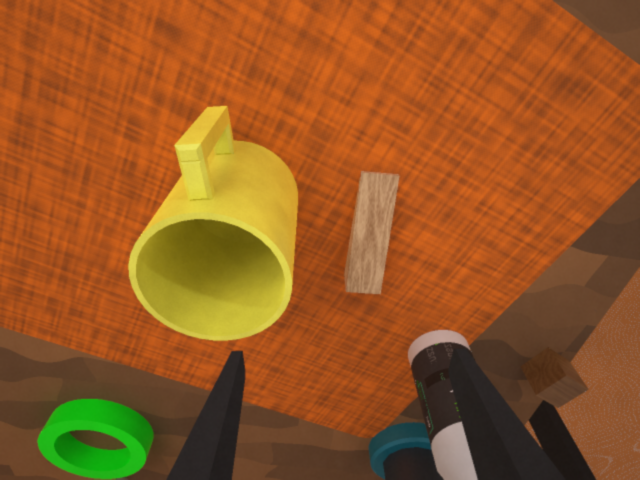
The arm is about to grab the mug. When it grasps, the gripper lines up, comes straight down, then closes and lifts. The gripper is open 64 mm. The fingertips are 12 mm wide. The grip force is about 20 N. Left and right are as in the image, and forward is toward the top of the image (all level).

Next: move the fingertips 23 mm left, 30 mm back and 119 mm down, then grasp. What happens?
It's held firmly, and lifts cleanly.

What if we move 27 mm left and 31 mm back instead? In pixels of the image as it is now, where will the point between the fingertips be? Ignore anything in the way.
[266, 423]

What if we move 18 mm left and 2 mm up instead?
[289, 365]
